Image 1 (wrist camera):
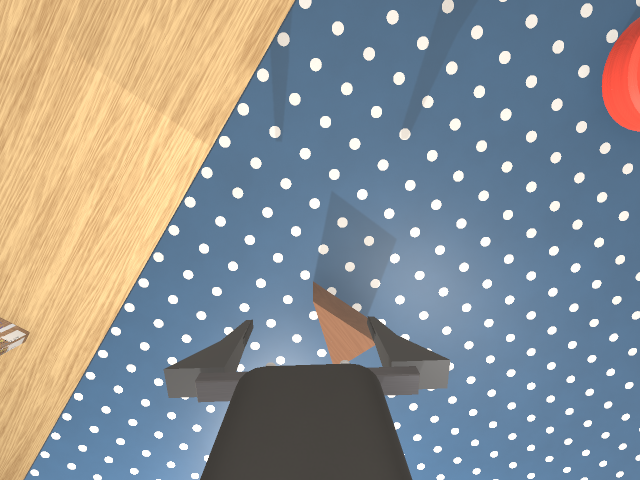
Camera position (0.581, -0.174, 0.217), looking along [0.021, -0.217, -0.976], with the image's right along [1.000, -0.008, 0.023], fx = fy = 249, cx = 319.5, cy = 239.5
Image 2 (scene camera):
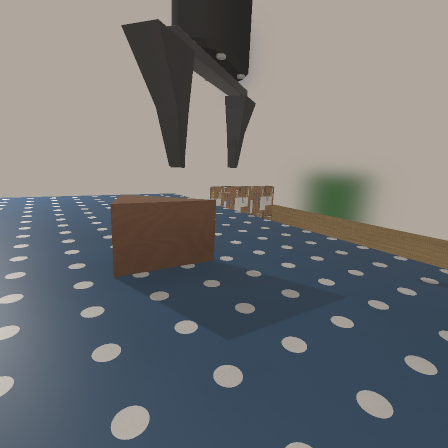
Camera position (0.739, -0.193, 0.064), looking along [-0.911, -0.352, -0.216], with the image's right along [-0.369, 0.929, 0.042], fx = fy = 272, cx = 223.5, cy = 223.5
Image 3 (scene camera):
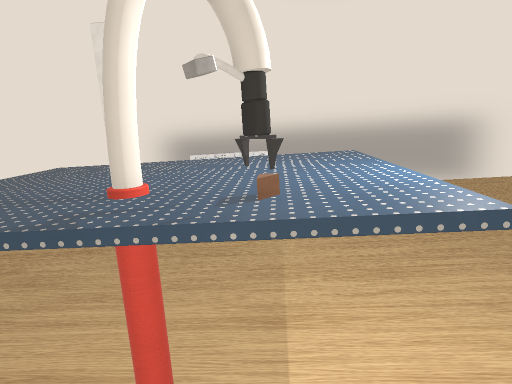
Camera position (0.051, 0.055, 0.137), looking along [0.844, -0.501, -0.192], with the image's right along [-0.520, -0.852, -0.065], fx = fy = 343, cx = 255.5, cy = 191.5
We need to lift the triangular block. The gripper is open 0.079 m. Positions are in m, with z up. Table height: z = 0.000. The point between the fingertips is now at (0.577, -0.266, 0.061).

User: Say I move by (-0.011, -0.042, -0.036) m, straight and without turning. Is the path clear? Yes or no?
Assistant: No

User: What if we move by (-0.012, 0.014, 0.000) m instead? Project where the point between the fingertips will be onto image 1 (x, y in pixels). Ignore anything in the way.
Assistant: (293, 303)

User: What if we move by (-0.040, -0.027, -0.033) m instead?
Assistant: (264, 330)
